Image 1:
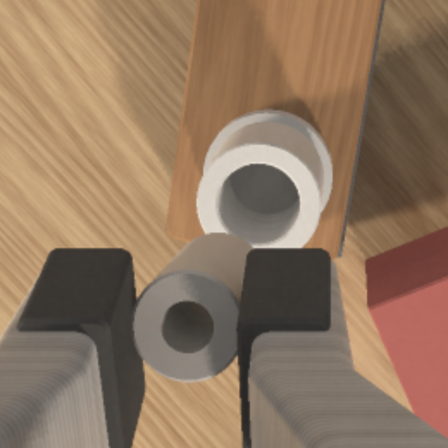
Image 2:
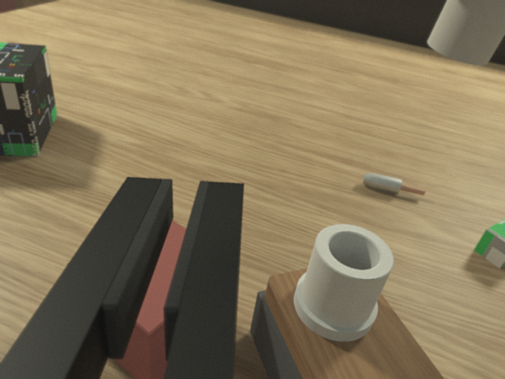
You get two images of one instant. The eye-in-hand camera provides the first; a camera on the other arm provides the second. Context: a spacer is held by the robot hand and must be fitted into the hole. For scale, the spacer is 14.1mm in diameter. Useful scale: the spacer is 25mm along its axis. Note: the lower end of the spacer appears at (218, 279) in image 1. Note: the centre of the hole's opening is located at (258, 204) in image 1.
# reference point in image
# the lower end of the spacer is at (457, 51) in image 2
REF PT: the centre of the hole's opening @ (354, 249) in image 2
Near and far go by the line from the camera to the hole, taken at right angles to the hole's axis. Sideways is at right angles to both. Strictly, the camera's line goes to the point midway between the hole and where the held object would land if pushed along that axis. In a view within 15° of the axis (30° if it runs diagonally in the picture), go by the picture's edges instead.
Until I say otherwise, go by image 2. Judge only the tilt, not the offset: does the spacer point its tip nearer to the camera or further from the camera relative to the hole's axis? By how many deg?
further, 2°
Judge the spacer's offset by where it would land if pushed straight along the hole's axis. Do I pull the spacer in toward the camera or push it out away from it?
Push it out away from the camera, 4 mm.
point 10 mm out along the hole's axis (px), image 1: (254, 216)
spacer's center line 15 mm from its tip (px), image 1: (201, 305)
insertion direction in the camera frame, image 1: [0.01, -0.18, 0.98]
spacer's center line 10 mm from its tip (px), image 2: (481, 6)
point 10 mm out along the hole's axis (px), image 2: (362, 227)
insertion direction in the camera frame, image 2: [-0.12, 0.80, 0.58]
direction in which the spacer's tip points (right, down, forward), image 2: [-0.20, 0.74, 0.64]
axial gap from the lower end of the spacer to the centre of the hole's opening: 70 mm
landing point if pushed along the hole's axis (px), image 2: (368, 264)
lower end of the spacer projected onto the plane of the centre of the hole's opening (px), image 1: (259, 170)
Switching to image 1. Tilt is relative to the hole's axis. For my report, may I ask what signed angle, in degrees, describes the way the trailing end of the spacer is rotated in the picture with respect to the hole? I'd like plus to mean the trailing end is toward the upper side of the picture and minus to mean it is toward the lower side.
+6°
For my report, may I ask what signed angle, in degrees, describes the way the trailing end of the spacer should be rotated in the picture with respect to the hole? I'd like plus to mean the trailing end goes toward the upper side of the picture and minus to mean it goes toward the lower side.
-6°
